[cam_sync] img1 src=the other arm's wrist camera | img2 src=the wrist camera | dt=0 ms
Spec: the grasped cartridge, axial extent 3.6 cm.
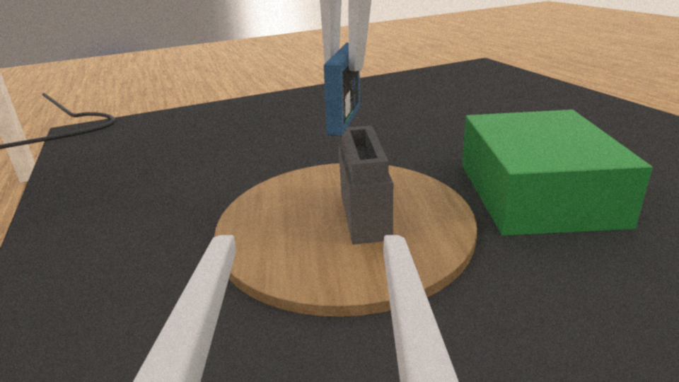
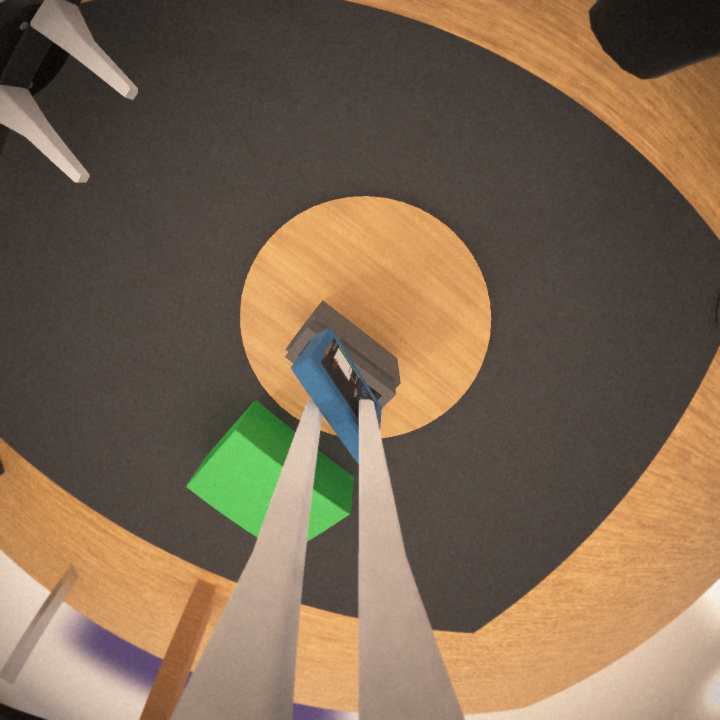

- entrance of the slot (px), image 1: x=362, y=143
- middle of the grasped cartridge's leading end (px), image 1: x=344, y=121
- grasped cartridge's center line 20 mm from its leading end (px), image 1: x=343, y=84
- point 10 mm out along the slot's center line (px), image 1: x=362, y=125
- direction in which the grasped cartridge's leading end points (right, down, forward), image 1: [0.03, 0.87, 0.49]
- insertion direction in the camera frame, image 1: [0.05, 0.89, 0.46]
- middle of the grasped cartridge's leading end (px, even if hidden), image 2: x=349, y=371
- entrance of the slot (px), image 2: x=340, y=376
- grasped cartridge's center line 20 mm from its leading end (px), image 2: x=342, y=393
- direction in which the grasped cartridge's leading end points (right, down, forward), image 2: [0.09, -0.35, 0.93]
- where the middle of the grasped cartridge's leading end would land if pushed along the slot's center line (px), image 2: x=351, y=359
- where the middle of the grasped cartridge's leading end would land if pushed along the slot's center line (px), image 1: x=345, y=145

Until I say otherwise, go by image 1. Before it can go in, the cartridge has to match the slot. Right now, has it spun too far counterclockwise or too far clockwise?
clockwise

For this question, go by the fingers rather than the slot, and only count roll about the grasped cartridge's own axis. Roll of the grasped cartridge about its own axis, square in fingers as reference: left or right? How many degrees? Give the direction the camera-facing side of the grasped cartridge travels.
30.9 degrees right

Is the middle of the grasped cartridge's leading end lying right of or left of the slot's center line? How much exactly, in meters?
0.0093 m left

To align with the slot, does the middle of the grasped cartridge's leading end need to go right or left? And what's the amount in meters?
0.0093 m right

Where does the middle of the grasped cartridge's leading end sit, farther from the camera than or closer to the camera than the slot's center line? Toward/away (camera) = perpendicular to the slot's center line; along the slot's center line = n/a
closer

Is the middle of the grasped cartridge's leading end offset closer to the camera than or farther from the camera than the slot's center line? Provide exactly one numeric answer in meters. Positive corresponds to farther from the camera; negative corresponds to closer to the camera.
-0.0020

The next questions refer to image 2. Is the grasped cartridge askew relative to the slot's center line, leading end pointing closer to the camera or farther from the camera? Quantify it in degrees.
0.0 degrees

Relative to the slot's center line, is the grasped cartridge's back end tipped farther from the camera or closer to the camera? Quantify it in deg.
0.0 degrees
